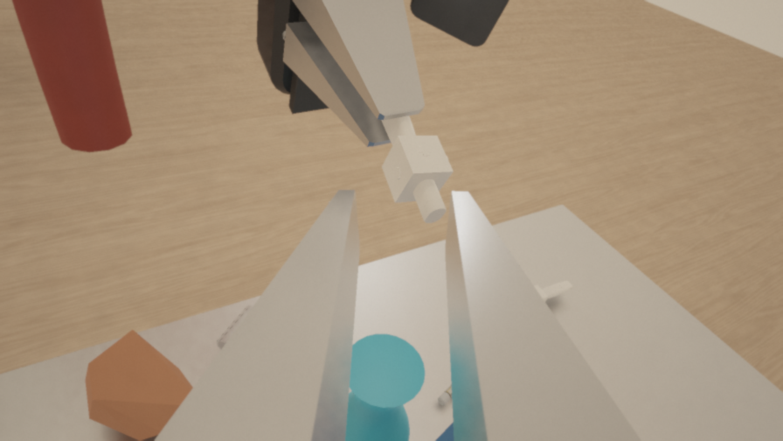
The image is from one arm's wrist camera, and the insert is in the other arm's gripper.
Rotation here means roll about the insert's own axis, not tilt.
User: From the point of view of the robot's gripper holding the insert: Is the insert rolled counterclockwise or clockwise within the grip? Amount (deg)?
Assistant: 6° counterclockwise
